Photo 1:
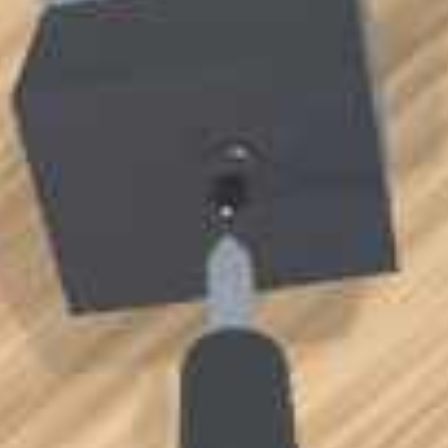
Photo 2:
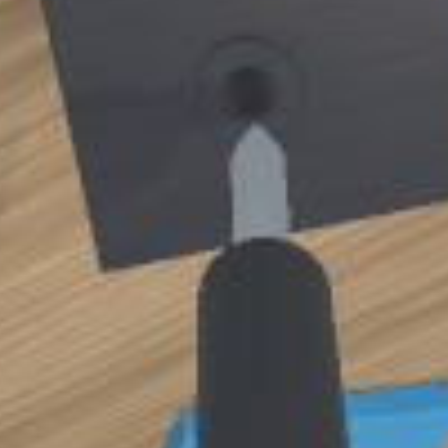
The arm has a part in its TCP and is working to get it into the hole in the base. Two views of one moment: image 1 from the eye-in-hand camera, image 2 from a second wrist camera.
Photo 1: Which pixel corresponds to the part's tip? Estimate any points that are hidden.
(227, 237)

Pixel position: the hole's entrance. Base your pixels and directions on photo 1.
(230, 193)

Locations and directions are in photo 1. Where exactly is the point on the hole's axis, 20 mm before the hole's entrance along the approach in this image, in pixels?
(225, 266)

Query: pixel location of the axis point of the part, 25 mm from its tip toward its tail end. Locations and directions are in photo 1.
(232, 323)

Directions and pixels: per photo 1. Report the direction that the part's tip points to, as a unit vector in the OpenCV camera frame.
[0.00, -0.28, 0.96]

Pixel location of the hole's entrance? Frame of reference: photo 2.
(248, 94)

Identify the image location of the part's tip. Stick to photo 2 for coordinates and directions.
(256, 127)

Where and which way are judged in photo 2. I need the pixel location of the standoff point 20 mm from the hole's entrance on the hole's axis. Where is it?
(262, 150)

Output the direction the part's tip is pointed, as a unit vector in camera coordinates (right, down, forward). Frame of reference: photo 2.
[0.00, -0.28, 0.96]

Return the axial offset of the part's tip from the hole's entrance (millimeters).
12.4

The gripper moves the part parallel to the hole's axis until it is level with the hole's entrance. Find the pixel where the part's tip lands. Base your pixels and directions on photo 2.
(248, 94)

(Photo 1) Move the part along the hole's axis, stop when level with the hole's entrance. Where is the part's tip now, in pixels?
(230, 193)

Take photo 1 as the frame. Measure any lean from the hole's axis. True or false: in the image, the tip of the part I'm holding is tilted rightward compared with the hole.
False

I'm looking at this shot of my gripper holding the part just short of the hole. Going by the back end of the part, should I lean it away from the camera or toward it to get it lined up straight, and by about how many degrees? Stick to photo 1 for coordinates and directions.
Away from the camera, 6°

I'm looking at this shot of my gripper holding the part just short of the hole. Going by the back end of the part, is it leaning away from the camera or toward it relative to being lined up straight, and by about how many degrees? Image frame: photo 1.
Toward the camera, 6°
